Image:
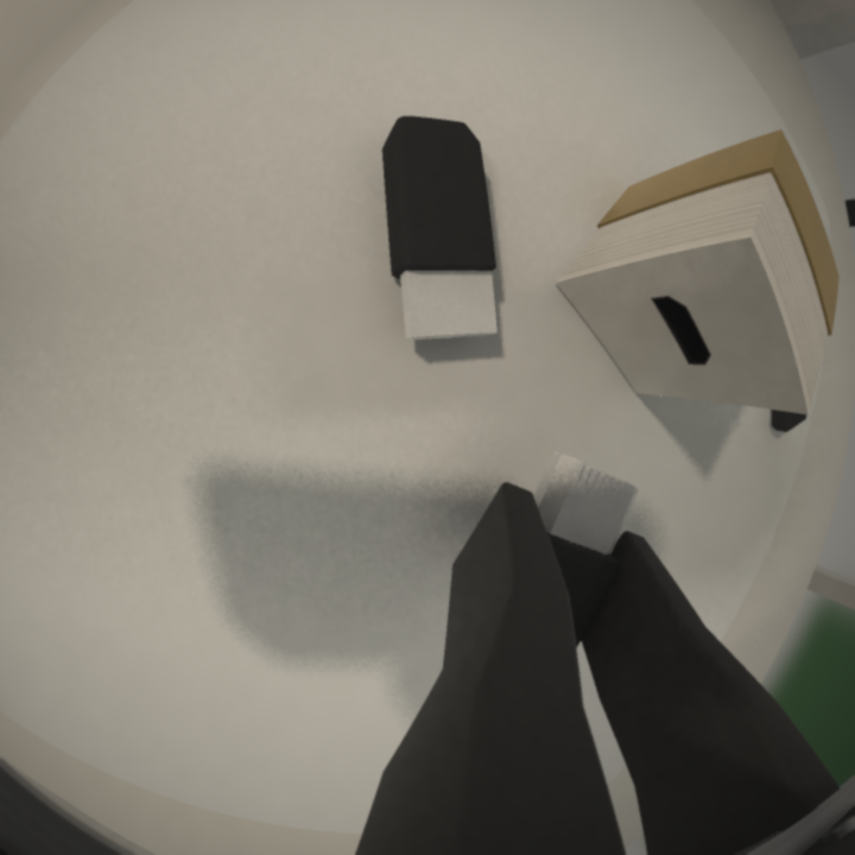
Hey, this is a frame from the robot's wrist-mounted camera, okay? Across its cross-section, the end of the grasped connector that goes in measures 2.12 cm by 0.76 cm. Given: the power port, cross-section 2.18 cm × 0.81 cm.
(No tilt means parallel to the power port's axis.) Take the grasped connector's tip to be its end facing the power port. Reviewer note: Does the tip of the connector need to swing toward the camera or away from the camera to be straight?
The tip needs to swing 12° away from the camera.
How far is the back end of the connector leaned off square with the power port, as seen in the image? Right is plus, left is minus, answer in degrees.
13°
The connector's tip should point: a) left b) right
b
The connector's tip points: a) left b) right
a
